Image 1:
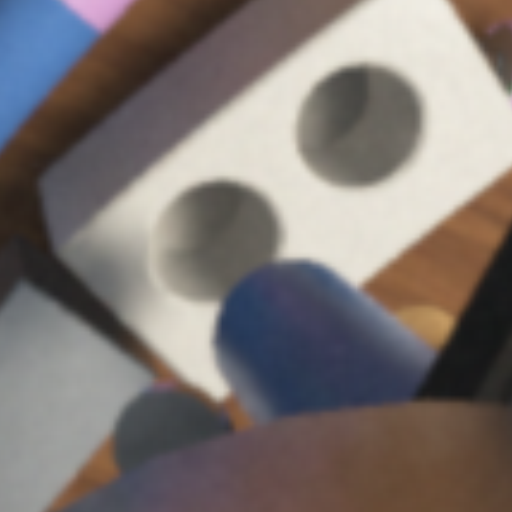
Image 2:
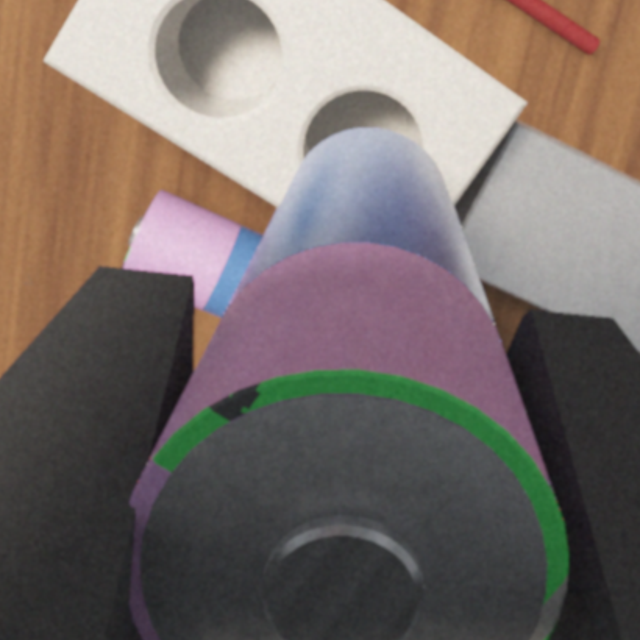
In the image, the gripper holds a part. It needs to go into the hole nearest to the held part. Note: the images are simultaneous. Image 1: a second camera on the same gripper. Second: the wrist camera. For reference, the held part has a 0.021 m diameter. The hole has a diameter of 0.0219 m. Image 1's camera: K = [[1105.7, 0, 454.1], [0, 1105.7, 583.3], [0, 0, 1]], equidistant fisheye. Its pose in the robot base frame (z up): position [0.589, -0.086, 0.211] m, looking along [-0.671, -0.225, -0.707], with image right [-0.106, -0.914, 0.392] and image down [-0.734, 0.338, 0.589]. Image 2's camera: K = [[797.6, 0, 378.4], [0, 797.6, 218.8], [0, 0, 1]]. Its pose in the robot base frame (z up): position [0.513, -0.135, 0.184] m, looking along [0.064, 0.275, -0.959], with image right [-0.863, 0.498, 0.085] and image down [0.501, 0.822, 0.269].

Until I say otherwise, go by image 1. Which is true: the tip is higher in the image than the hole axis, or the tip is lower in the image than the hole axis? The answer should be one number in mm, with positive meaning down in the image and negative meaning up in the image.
-1.7
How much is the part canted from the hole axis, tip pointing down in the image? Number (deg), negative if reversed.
5
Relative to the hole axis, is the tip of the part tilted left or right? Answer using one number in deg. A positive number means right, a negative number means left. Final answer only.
-2
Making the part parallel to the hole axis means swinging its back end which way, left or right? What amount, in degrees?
Left, 2 degrees
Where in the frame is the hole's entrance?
(216, 245)
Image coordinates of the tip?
(287, 333)
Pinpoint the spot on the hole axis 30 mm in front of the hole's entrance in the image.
(261, 317)
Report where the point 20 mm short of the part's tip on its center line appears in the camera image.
(340, 389)
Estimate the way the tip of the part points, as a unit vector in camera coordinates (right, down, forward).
[-0.43, -0.51, 0.74]
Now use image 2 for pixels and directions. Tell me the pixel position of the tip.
(368, 206)
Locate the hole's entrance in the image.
(363, 151)
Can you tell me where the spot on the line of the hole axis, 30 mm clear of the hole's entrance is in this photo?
(377, 190)
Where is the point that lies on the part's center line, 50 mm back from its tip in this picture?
(357, 381)
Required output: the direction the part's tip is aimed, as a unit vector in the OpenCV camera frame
[0.00, -0.26, 0.96]
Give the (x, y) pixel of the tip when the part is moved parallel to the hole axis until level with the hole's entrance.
(352, 149)
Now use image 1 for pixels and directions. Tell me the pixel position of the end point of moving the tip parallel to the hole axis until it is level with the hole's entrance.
(221, 234)
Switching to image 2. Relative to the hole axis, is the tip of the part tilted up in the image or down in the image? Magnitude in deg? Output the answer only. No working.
0 degrees
